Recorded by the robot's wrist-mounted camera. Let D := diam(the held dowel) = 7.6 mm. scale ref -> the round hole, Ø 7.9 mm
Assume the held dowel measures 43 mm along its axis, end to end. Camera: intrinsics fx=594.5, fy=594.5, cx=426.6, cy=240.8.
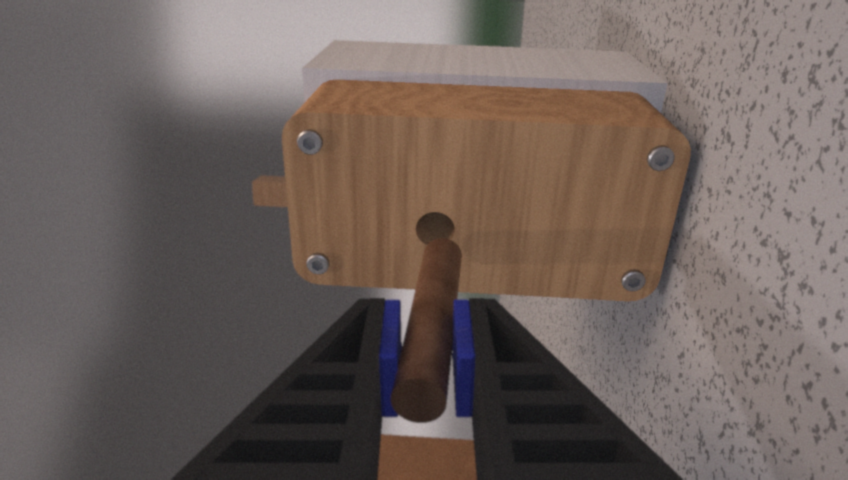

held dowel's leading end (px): (442,255)
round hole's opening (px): (435,229)
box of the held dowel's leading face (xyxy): [424, 238, 461, 272]
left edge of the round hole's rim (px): (415,228)
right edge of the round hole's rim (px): (454,231)
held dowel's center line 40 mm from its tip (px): (421,386)
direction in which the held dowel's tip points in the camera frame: [0.10, -0.43, 0.90]
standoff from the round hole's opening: 3.1 mm
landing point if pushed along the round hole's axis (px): (443,247)
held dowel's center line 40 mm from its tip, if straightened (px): (433,395)

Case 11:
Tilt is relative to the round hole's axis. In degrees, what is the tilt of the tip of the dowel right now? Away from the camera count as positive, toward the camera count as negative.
+2°

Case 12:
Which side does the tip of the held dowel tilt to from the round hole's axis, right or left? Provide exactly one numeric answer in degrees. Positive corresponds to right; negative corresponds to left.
+3

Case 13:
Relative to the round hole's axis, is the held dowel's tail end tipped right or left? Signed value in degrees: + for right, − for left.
-3

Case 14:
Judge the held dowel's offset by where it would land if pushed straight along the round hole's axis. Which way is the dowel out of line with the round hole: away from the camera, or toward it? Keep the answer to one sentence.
It is out of line away from the camera.
